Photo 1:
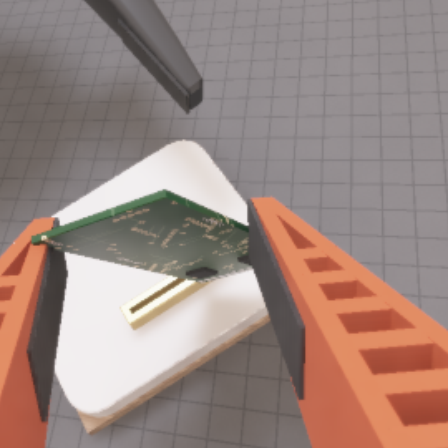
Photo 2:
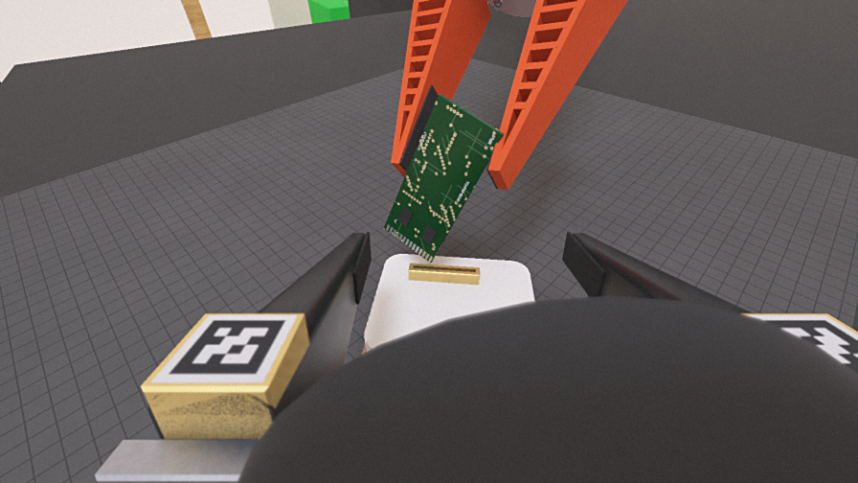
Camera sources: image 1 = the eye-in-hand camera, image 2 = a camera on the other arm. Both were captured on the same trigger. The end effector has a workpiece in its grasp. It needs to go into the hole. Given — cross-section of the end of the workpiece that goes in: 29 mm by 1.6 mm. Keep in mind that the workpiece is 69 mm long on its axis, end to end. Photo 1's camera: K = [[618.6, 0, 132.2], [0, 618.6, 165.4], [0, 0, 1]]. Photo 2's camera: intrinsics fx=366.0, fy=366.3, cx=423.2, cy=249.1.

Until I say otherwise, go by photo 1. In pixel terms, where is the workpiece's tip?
(250, 267)
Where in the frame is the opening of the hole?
(175, 283)
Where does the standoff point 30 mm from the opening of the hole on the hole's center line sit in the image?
(152, 241)
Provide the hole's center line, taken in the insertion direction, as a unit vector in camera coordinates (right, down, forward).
[0.24, 0.48, 0.84]
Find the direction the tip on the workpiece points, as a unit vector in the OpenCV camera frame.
[0.55, 0.25, 0.80]
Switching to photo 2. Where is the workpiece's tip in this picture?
(407, 245)
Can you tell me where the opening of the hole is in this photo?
(444, 268)
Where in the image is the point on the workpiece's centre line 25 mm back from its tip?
(426, 205)
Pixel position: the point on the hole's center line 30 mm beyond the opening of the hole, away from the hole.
(446, 214)
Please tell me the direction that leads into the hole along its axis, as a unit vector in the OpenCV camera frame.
[0.01, 0.79, 0.62]
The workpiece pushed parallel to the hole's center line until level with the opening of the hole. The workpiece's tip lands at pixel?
(407, 253)
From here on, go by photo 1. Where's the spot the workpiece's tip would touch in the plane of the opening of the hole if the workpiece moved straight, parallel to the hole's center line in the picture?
(252, 274)
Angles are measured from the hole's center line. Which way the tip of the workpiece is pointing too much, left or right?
It points too much to the right.
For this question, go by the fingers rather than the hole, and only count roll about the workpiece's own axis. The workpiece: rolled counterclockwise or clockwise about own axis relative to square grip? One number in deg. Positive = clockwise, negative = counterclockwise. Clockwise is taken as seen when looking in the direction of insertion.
-3.9
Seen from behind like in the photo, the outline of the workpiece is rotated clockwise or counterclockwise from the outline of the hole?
clockwise
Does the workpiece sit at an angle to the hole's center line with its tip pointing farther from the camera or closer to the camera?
farther
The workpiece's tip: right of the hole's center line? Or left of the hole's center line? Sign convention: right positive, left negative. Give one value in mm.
20.2
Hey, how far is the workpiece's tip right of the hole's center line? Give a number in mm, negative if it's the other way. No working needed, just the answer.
20.2
